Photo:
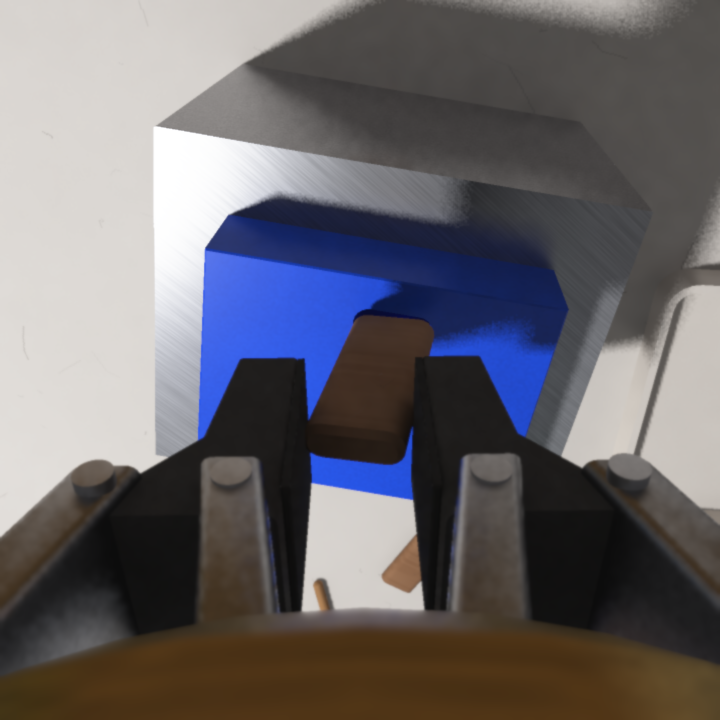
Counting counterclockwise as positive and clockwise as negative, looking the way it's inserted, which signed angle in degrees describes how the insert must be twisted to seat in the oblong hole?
-9°
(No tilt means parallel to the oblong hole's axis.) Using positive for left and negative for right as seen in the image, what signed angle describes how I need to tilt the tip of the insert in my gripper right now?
7°
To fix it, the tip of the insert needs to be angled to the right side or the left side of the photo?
It needs to be angled to the left side.
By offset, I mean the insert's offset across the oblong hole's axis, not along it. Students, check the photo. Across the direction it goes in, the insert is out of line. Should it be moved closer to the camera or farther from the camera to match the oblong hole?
Farther
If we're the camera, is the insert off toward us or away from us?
toward us
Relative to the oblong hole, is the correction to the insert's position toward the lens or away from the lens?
Away from the lens
